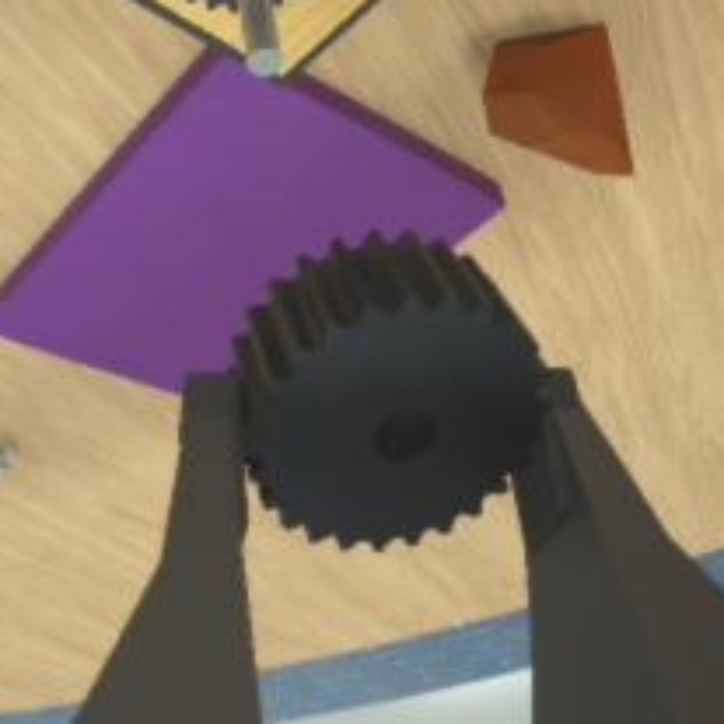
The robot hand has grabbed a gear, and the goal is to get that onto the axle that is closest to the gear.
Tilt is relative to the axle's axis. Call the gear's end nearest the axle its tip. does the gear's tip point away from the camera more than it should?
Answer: yes
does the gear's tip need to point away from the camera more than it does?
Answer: no
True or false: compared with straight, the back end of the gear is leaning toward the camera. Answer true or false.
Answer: true
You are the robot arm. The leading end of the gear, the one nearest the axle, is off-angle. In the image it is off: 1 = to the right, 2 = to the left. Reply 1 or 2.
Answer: 2
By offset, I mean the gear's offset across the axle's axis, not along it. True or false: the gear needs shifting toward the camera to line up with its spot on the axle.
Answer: True
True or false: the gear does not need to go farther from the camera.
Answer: True
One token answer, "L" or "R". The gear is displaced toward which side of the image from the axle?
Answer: R
